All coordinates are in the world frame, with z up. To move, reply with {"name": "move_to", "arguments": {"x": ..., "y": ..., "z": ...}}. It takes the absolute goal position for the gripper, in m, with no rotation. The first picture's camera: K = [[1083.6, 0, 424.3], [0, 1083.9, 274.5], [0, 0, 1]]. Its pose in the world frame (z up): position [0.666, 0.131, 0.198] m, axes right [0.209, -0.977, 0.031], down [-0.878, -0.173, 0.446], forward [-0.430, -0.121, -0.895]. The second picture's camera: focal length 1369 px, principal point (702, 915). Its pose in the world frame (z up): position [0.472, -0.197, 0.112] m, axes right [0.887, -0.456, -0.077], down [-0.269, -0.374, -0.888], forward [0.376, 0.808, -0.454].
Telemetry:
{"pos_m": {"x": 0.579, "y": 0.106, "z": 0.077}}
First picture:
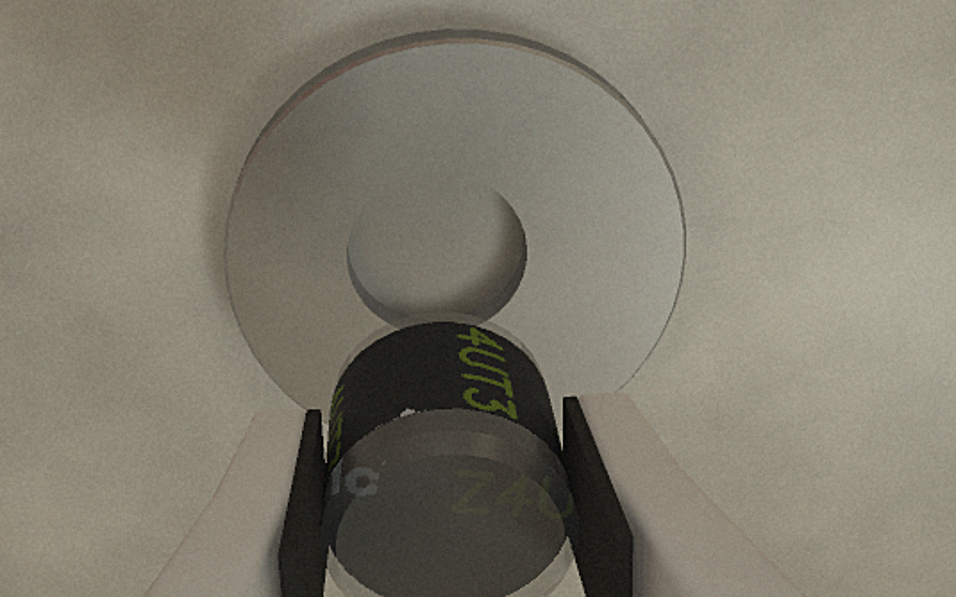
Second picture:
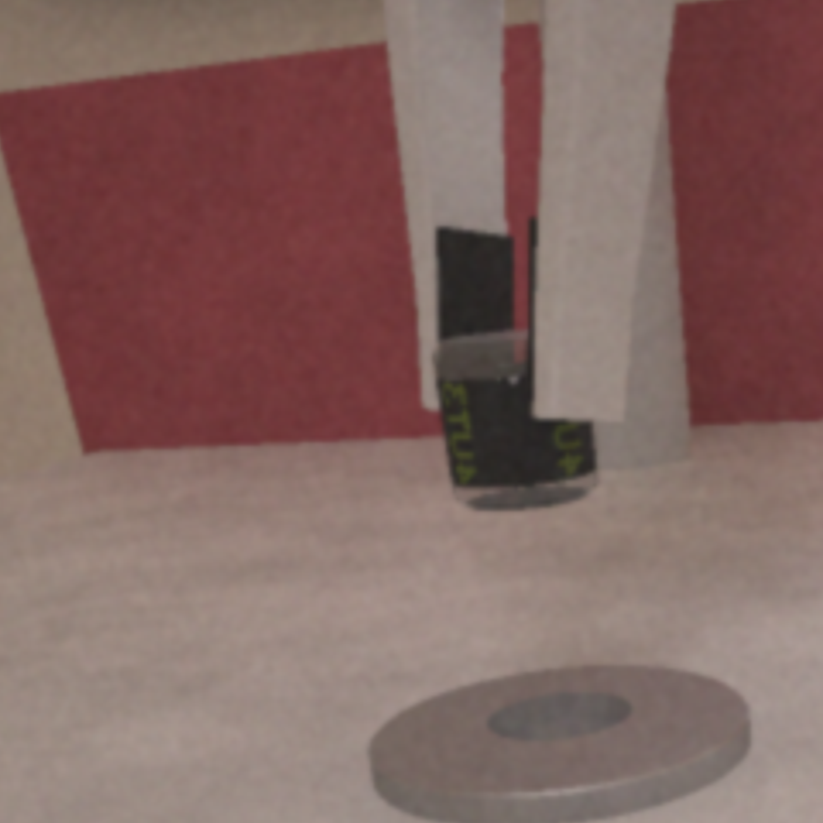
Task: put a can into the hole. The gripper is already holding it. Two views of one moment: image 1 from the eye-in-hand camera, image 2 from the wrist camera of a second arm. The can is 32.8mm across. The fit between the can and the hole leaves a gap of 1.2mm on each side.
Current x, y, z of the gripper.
{"x": 0.579, "y": 0.106, "z": 0.077}
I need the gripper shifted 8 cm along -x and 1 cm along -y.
{"name": "move_to", "arguments": {"x": 0.499, "y": 0.096, "z": 0.077}}
